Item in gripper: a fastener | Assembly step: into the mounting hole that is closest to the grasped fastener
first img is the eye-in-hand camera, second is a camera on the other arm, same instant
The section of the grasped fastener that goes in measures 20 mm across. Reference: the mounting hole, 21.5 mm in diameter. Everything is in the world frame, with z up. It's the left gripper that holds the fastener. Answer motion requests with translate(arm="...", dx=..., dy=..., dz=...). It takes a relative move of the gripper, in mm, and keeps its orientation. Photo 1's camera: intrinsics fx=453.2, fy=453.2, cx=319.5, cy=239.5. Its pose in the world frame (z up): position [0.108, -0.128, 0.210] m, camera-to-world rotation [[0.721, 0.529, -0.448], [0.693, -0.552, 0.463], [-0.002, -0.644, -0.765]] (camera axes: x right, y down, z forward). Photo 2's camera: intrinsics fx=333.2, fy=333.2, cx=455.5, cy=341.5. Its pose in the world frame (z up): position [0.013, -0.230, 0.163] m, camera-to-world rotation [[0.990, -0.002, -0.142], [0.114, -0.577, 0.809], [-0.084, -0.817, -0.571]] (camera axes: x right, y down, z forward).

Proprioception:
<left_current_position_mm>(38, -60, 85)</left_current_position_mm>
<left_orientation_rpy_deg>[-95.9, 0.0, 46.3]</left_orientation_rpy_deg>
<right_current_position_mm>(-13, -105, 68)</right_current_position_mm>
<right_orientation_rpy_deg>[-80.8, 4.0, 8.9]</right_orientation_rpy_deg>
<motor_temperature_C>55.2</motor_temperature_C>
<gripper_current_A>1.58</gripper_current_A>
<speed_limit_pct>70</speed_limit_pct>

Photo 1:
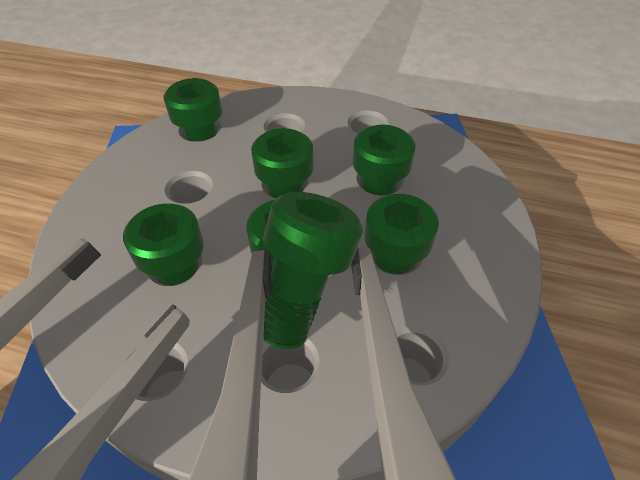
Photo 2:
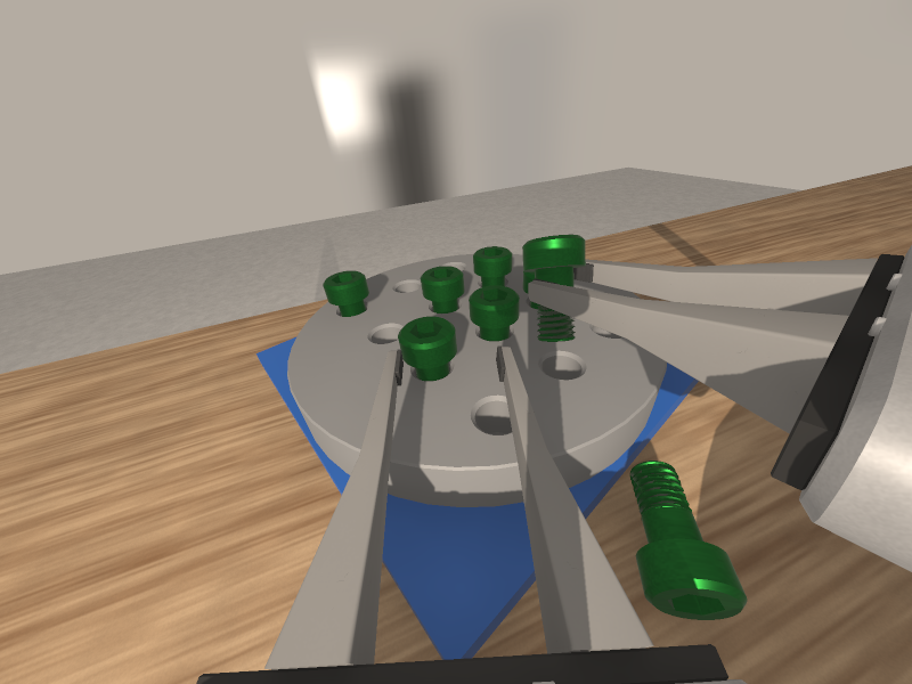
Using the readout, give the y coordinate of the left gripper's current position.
-60 mm

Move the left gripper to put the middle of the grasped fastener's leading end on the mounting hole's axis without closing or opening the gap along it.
translate(arm="left", dx=4, dy=-2, dz=0)

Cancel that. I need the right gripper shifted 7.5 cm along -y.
translate(arm="right", dx=0, dy=-75, dz=0)
